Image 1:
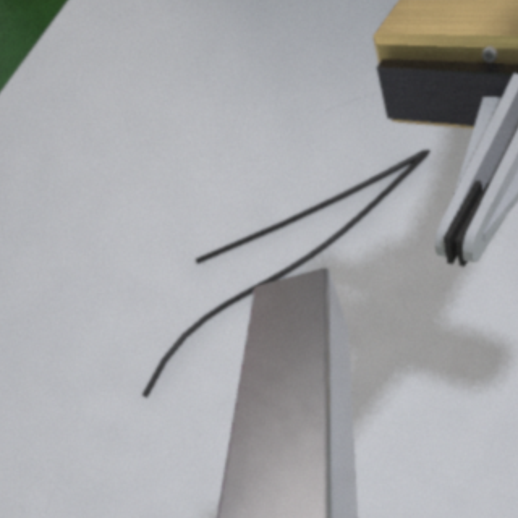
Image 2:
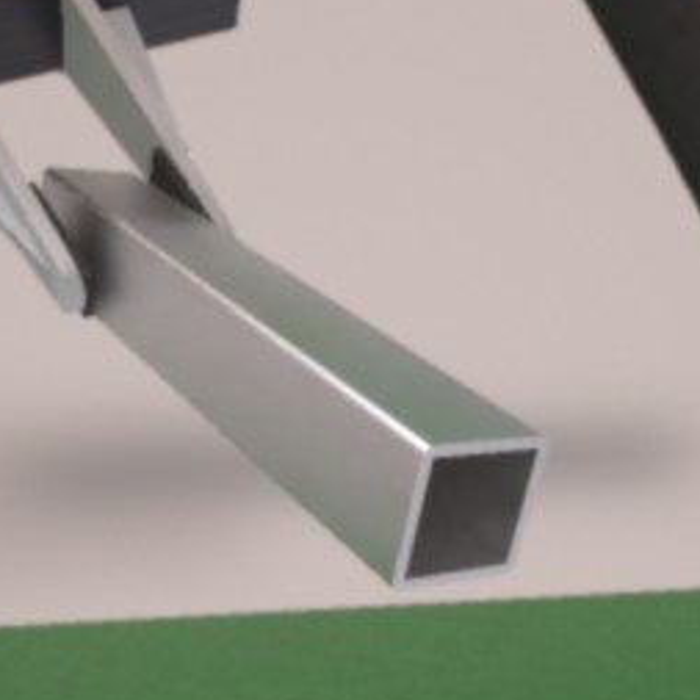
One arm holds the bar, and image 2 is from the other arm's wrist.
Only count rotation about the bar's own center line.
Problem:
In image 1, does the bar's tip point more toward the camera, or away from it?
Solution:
Away
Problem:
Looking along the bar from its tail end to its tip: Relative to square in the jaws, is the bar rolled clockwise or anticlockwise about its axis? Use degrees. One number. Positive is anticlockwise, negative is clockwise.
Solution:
18
